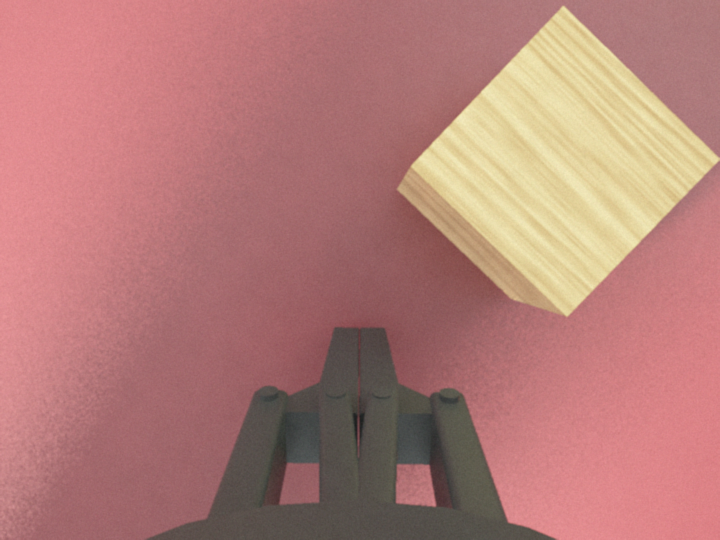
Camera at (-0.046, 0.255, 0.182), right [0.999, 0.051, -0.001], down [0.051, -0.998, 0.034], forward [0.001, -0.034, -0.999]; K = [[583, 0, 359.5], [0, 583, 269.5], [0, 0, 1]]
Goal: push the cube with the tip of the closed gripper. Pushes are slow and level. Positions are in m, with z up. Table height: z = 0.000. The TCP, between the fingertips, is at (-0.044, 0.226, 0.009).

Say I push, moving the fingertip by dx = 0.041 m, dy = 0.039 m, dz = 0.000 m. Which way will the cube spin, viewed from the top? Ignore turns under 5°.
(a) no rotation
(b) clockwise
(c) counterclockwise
c
